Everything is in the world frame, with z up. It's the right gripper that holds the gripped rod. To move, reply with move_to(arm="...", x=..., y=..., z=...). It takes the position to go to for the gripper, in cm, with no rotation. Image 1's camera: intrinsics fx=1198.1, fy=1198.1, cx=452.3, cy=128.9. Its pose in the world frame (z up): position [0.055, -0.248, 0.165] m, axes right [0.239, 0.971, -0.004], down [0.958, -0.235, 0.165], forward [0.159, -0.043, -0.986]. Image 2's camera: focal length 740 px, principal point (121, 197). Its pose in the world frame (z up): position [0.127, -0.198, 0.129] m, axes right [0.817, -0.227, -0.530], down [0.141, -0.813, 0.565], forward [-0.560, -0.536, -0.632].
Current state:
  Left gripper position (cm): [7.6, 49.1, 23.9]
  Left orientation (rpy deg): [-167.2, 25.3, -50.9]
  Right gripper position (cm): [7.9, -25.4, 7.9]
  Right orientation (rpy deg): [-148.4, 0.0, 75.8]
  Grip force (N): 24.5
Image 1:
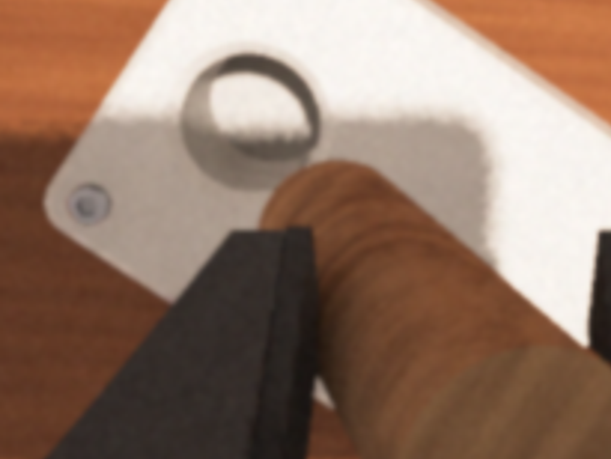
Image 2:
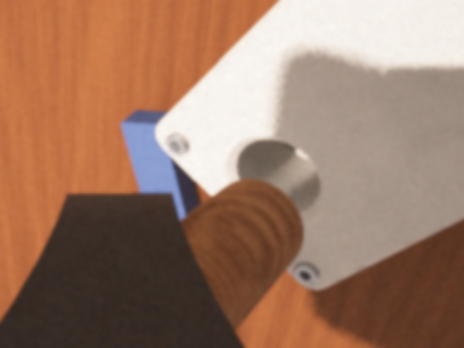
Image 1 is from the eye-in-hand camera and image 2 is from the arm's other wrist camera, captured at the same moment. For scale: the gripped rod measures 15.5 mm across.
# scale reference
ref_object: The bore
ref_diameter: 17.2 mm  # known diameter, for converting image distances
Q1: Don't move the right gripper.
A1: move_to(arm="right", x=7.9, y=-25.4, z=7.9)

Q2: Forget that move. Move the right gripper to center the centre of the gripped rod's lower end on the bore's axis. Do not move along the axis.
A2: move_to(arm="right", x=6.9, y=-26.5, z=7.9)
